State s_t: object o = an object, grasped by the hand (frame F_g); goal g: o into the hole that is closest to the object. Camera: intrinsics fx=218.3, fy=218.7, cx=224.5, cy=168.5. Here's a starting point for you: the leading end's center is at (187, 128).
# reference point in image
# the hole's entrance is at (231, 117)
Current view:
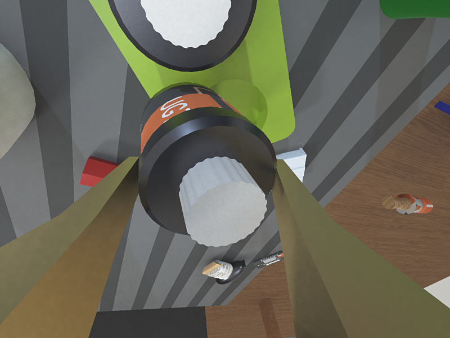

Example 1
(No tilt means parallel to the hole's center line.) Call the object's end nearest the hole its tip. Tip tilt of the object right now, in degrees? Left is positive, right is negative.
+10°

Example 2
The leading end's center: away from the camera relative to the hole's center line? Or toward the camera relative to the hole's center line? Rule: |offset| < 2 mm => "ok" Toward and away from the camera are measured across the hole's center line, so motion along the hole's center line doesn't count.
toward

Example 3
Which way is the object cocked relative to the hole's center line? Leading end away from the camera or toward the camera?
away

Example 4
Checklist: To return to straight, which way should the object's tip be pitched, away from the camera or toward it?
The tip should be pitched 8° toward the camera.
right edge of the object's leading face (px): (224, 116)
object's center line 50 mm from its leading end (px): (215, 189)
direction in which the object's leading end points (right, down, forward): [-0.30, -0.50, 0.81]
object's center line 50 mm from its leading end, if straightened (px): (193, 213)
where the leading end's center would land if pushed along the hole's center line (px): (186, 107)
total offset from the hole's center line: 26.4 mm
